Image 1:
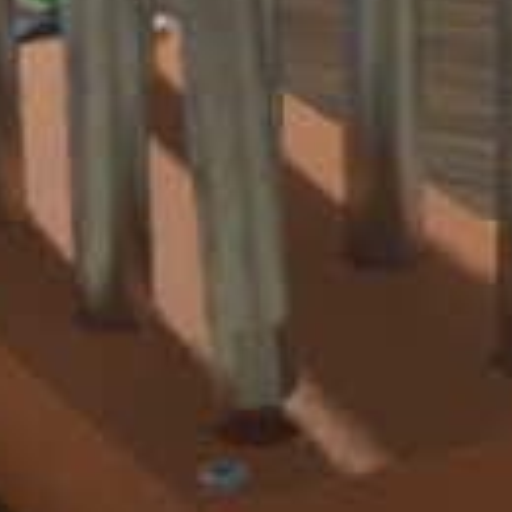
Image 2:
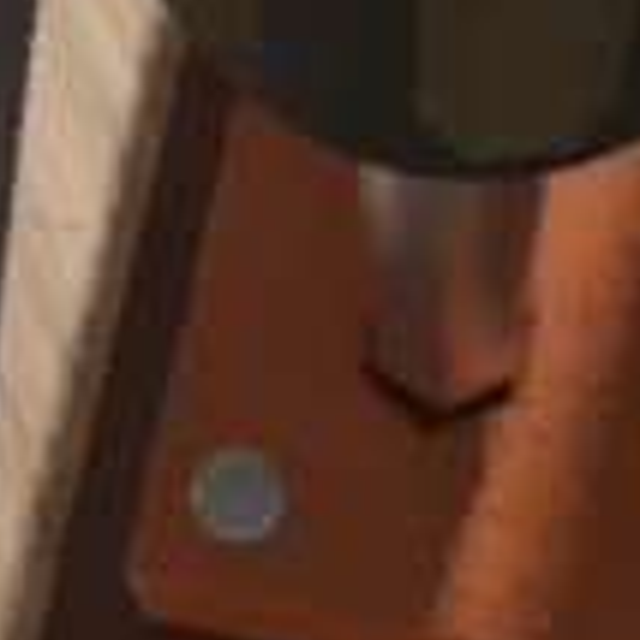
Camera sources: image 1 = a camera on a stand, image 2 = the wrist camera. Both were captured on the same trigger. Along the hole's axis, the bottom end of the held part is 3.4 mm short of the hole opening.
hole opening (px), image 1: (257, 426)
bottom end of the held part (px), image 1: (256, 398)
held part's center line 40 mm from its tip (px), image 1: (223, 53)
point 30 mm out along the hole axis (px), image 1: (248, 174)
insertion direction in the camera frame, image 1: [0.08, 0.91, 0.41]
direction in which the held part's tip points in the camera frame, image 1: [0.13, 0.93, 0.35]
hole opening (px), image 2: (444, 344)
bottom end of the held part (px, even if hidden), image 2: (446, 332)
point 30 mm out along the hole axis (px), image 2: (461, 227)
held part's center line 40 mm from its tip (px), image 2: (459, 100)
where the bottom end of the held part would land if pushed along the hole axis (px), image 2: (444, 344)
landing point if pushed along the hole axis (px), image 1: (257, 426)
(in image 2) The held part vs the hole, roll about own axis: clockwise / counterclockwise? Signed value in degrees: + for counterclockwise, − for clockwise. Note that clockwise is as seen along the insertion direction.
11
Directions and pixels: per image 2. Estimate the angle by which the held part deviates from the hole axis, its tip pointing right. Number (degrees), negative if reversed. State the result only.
1
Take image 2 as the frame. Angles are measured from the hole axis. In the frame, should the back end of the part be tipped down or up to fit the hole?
down
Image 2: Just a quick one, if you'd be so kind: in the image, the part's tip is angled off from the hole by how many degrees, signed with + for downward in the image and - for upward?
+4°
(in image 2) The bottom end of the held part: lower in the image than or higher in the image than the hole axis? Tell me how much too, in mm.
0 mm
